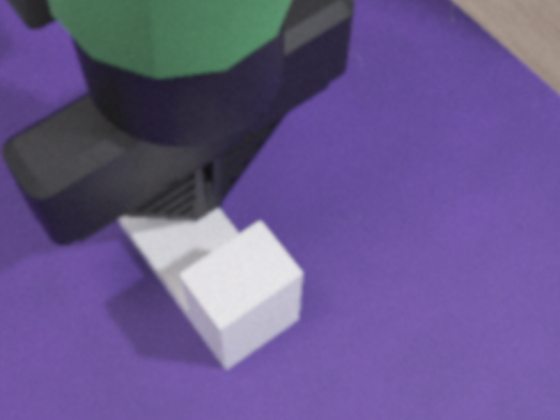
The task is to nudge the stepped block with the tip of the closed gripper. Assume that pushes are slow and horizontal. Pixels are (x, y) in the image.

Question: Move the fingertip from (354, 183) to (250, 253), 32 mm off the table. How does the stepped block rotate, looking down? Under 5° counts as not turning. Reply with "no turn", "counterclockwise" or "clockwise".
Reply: no turn
